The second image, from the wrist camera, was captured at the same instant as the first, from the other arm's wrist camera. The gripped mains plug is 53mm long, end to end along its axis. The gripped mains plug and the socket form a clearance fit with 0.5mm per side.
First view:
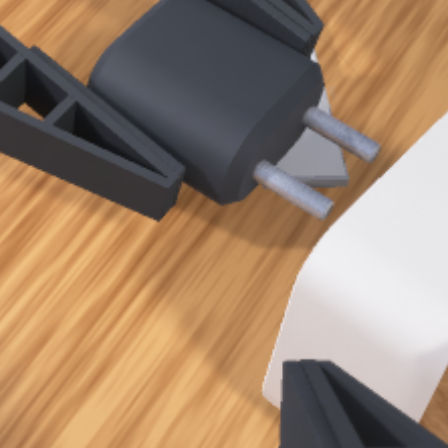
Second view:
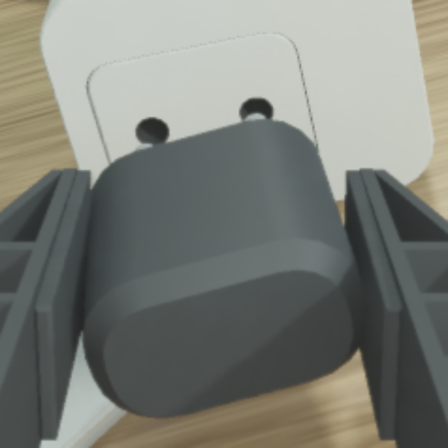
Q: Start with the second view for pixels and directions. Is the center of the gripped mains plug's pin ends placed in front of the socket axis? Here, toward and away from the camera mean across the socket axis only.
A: Yes
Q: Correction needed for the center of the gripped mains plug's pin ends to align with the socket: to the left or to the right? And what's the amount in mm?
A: Right, 0.6 mm
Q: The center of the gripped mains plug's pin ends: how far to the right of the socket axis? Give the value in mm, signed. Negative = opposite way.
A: -0.6
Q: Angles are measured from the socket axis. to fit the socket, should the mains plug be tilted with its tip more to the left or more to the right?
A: right
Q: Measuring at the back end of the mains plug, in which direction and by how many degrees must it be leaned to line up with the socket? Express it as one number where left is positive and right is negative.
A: +5°
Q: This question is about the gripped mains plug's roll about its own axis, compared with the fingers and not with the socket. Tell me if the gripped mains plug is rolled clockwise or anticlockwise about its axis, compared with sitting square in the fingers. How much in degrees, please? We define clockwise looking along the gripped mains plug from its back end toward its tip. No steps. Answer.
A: Anticlockwise, 15°
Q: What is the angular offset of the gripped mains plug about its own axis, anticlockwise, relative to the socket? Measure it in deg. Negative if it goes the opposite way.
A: 2
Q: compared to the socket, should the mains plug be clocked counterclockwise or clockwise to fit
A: clockwise
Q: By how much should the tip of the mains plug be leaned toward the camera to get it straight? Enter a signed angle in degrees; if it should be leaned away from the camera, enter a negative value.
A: 3°
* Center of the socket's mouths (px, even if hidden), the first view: [396, 222]
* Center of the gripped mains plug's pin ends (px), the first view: [353, 182]
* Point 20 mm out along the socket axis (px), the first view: [310, 166]
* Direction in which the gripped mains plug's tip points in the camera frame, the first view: [0.79, 0.51, -0.35]
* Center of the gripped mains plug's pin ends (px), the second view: [200, 138]
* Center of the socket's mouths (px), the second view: [204, 122]
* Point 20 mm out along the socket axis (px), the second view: [202, 186]
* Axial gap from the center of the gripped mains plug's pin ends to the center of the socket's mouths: 10.5 mm
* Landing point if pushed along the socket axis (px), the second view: [201, 107]
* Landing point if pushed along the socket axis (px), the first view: [399, 213]
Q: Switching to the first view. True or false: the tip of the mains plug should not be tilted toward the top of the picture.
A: True
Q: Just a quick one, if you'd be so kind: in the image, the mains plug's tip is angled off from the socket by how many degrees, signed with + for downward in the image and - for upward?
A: -3°
